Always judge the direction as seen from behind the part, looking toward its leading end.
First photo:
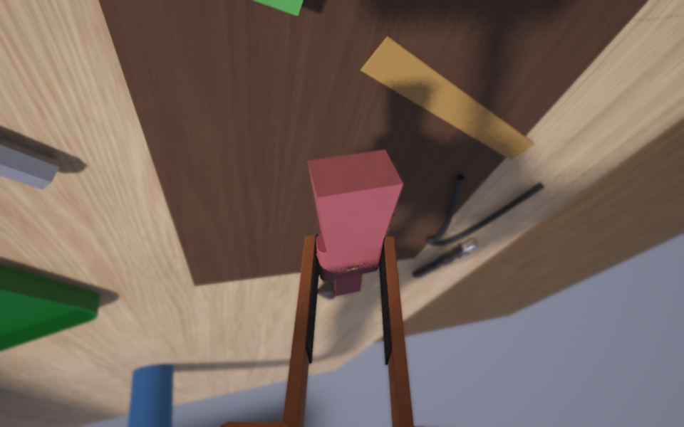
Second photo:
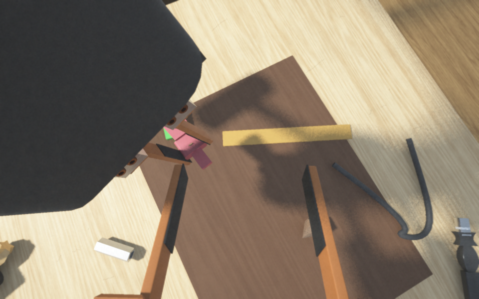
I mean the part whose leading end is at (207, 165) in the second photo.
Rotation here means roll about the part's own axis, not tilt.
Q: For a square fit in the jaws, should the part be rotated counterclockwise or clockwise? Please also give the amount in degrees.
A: Clockwise, 15°

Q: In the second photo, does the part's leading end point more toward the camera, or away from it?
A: Toward

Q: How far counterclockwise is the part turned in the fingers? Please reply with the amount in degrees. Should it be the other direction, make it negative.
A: +15

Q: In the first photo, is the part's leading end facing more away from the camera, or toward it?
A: Away
